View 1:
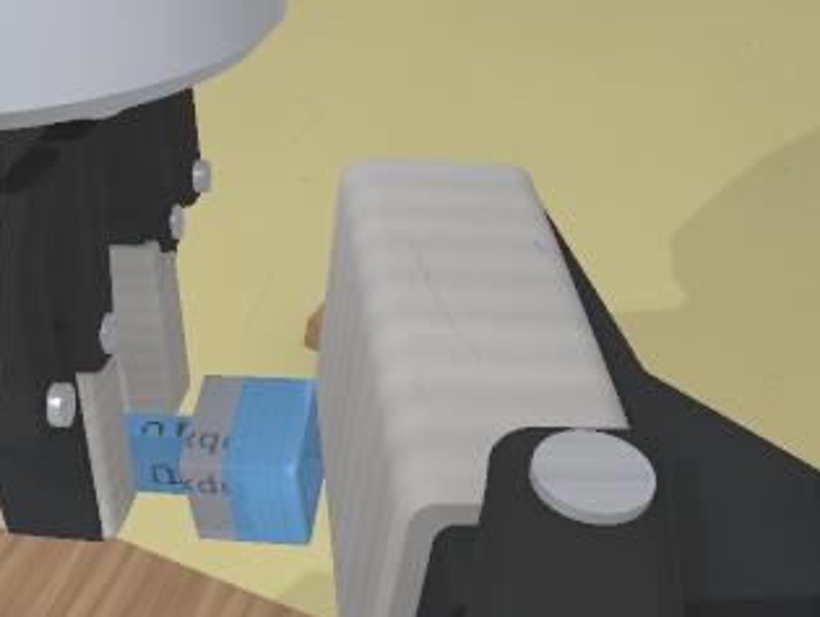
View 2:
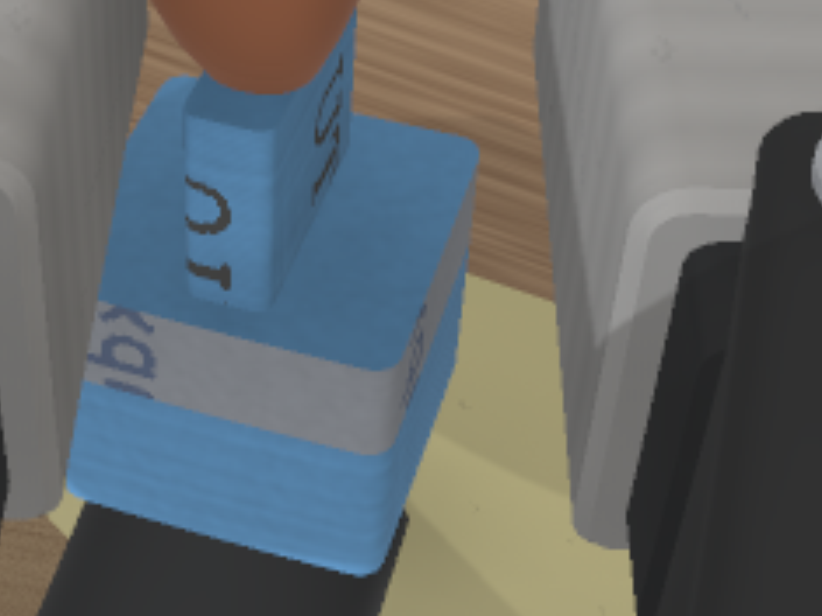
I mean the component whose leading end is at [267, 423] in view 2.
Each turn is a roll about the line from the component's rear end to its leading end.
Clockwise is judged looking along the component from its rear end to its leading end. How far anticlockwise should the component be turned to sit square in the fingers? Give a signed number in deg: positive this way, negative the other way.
15
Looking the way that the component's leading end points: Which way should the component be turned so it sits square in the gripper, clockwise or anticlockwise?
Anticlockwise
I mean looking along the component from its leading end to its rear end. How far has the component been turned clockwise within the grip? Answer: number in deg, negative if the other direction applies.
-15
